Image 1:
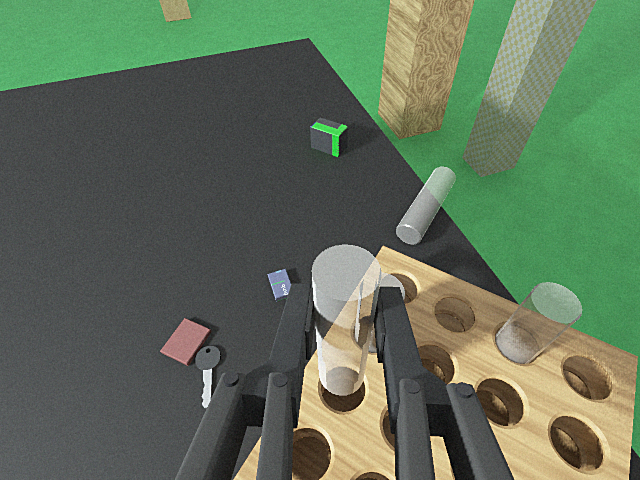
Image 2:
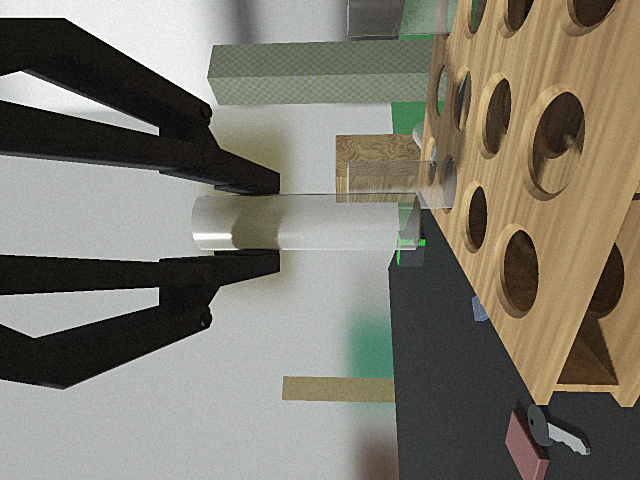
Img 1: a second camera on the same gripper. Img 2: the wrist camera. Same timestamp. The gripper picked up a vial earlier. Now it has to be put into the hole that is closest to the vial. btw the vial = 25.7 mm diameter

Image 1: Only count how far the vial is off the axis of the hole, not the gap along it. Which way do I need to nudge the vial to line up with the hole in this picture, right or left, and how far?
Right, 2 mm

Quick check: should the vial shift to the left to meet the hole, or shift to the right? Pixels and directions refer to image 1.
It should shift to the right.

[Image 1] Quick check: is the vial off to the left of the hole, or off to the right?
It's off to the left.

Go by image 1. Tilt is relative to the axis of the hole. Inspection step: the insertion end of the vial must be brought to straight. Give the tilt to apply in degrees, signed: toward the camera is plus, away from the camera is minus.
-2°

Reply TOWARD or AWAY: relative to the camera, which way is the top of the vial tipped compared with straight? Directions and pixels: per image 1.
AWAY
